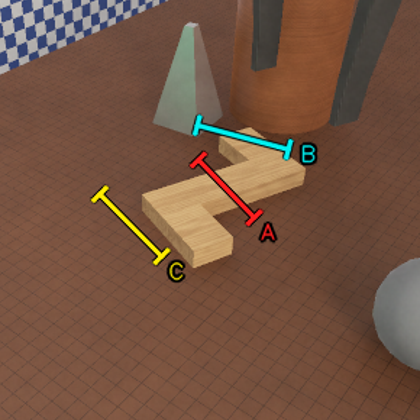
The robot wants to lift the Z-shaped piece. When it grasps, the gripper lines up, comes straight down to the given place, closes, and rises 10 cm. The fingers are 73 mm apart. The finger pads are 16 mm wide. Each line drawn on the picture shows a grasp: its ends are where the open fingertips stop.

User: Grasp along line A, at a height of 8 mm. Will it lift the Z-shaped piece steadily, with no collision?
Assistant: Yes
